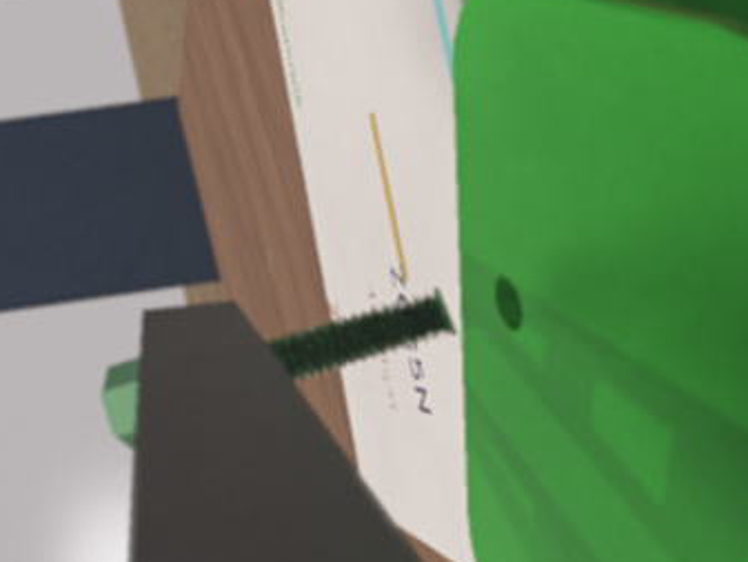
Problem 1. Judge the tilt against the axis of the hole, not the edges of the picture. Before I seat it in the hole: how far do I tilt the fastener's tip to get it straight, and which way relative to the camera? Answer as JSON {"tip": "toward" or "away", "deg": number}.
{"tip": "away", "deg": 23}

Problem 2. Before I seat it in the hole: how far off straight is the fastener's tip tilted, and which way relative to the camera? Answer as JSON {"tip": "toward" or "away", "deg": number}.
{"tip": "toward", "deg": 23}

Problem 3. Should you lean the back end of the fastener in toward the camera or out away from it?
toward

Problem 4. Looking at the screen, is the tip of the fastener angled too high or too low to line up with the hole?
Too high

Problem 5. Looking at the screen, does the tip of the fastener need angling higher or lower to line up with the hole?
Lower

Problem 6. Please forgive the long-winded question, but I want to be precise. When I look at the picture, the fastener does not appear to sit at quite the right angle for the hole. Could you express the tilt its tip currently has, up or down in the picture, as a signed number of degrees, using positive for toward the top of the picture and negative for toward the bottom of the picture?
+8°
